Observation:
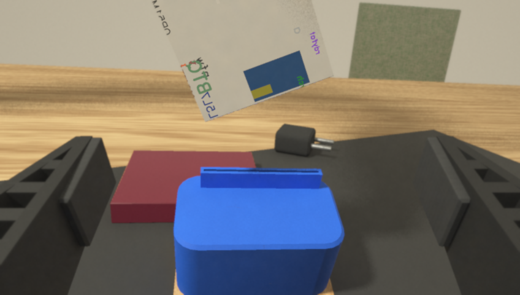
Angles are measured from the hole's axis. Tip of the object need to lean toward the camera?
No
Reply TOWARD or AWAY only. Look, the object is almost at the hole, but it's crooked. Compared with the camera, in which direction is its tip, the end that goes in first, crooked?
TOWARD
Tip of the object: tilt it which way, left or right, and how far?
27° to the left
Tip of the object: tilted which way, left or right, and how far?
27° to the right
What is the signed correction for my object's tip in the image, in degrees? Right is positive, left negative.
-27°
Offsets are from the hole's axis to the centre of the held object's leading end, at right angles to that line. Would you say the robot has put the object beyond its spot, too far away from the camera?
No
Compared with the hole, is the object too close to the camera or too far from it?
Too close
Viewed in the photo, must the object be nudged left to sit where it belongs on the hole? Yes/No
No
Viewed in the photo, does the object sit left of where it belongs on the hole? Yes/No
Yes
